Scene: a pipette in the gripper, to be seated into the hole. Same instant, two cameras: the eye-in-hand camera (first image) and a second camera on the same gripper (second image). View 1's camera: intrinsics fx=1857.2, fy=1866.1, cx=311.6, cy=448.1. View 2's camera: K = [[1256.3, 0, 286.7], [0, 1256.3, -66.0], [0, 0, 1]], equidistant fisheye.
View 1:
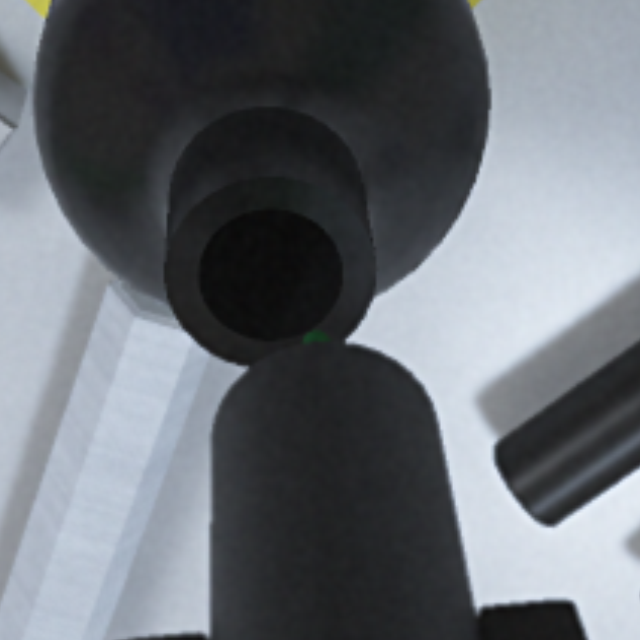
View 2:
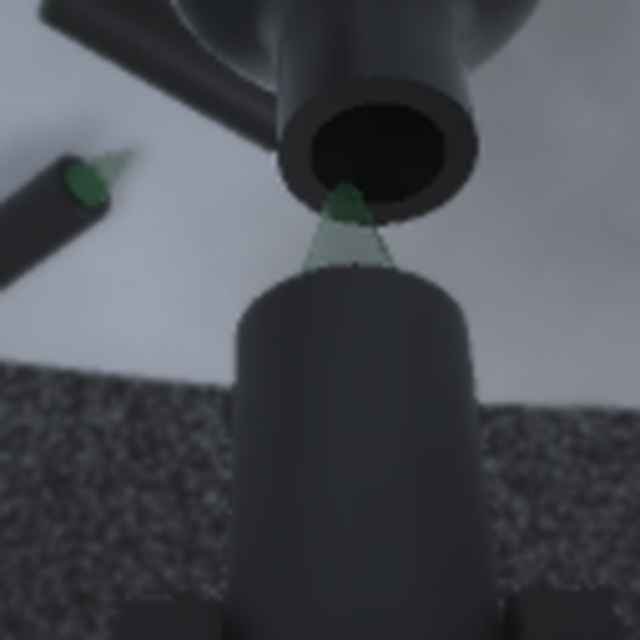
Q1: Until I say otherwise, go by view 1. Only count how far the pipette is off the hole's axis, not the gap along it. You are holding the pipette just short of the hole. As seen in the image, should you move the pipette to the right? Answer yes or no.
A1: No
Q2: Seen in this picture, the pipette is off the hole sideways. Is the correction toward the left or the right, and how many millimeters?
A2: Toward the left, 3.4 mm
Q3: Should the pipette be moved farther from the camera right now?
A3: No
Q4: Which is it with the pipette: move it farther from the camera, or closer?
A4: Move it closer to the camera, 2.6 mm.
